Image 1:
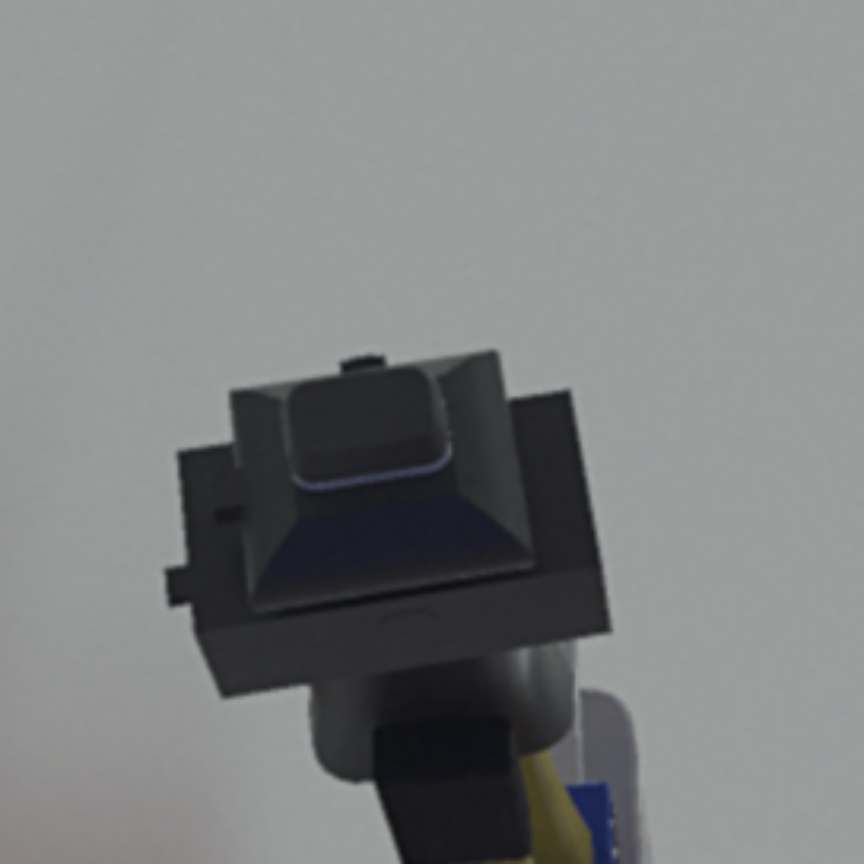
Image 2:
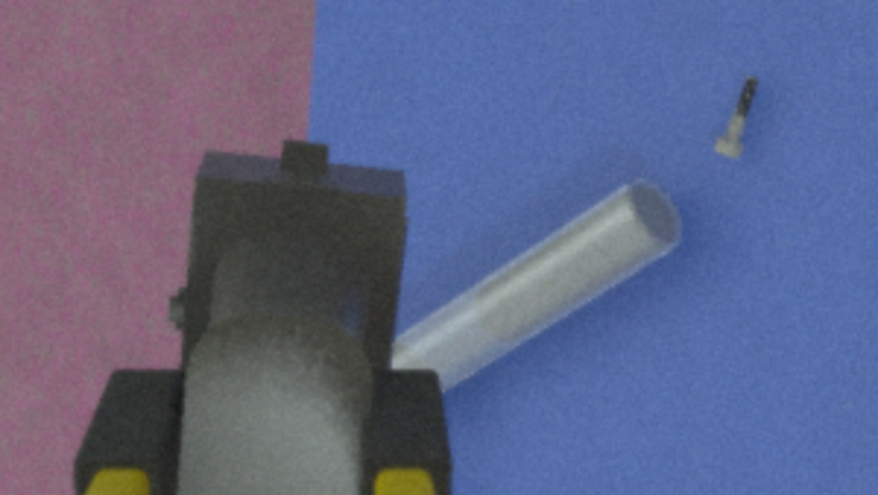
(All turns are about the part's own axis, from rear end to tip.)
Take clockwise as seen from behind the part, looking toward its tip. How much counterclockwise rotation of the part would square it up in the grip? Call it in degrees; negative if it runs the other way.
+6
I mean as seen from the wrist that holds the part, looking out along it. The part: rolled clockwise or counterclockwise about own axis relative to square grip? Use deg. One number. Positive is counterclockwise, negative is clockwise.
-6
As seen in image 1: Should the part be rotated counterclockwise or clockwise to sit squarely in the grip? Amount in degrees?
6 degrees clockwise
